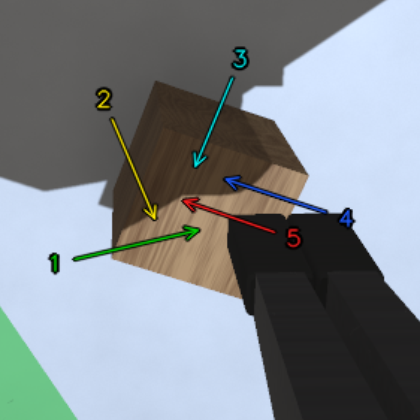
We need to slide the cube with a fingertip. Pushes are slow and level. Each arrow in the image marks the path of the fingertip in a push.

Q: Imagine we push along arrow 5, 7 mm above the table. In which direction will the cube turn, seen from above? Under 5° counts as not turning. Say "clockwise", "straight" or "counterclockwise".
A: clockwise
